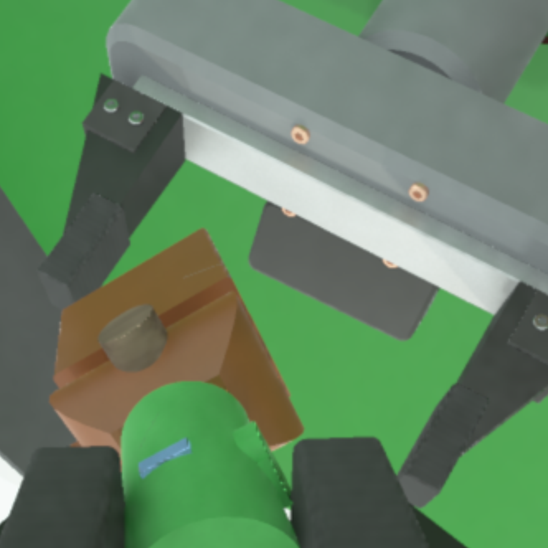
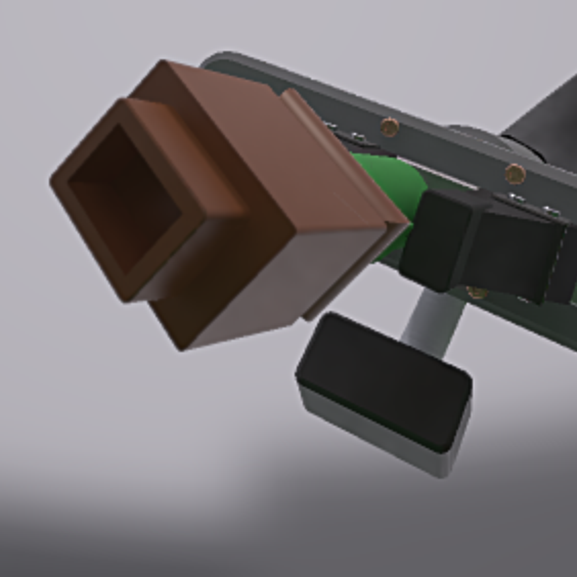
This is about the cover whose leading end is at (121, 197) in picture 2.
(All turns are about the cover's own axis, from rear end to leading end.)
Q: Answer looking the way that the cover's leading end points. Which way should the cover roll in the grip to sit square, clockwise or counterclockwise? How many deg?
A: 26° clockwise
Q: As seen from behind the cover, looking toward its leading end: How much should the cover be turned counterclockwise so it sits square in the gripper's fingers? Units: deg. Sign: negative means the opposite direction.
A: -26
